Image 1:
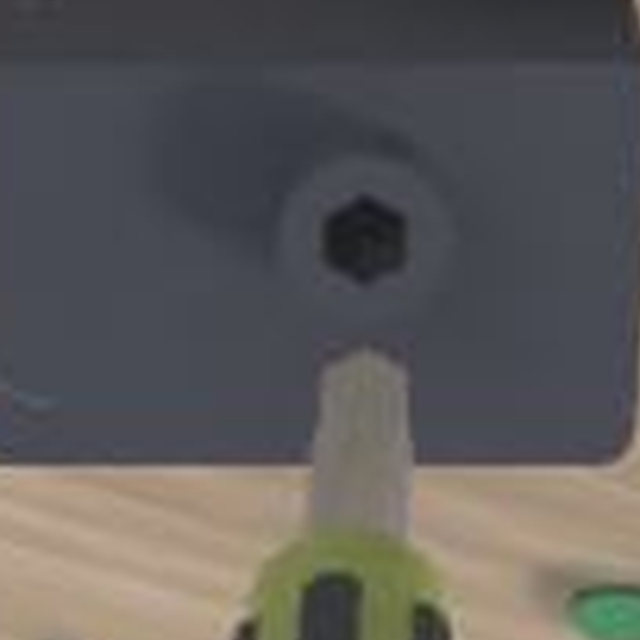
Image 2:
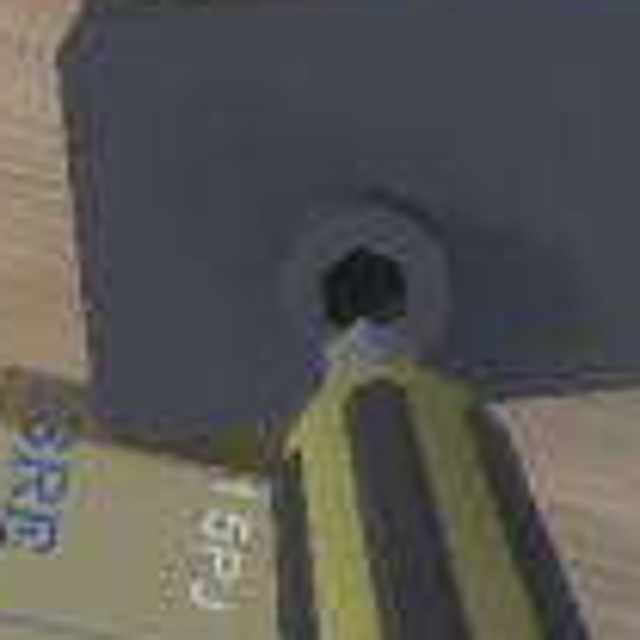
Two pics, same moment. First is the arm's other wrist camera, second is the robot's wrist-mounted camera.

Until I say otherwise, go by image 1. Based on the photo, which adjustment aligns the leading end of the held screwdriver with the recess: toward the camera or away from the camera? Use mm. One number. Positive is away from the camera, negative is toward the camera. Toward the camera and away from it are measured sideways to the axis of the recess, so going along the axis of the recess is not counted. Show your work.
Image 1: tip at x=365, y=391, recess at x=364, y=241
Image 2: tip at x=369, y=367, recess at x=365, y=294
Let g be the gap along the axis, d the offset away from image 1's camera, and s the offset to the right in image 1
s ≈ -0.3 mm
In image 1 it looks 11.2 mm out along the axis: 0.35 g + 0.94 d = 11.2
In image 2 it looks 5.3 mm out along the axis: 0.26 g - 0.96 d + 0.11 s = 5.3
Solving: g = 27.2 mm, d = 1.8 mm
Final answer: -1.8
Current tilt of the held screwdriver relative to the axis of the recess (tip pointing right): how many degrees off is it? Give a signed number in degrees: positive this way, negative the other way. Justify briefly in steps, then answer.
Tip at x=365, y=391
30 mm back along its center line: x=351, y=590
If it were straight, that would be at x=370, y=563
The difference has a component of 20.0 px left
At about 14.36 px/mm, that's 20.0 / 14.36 = 1.4 mm
Its back end leans asin(1.4 / 30) = 3° that way, so its tip points right
Final answer: 3
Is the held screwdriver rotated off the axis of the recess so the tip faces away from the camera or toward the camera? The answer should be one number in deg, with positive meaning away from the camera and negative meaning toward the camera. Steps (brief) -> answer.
Tip at x=365, y=391
30 mm back along its center line: x=351, y=590
If it were straight, that would be at x=370, y=563
The difference has a component of 26.9 px away from the camera
At about 12.96 px/mm, that's 26.9 / 12.96 = 2.1 mm
Its back end leans asin(2.1 / 30) = 4° that way, so its tip points toward the camera
Final answer: -4
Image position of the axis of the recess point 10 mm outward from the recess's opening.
x=365, y=285
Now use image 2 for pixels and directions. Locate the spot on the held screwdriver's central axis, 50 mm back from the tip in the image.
x=410, y=553
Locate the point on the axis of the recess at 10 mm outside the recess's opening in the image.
x=366, y=326
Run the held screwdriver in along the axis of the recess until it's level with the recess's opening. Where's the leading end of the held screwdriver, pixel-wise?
x=365, y=272
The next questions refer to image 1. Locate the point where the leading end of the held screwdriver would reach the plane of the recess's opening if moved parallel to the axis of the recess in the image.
x=362, y=261
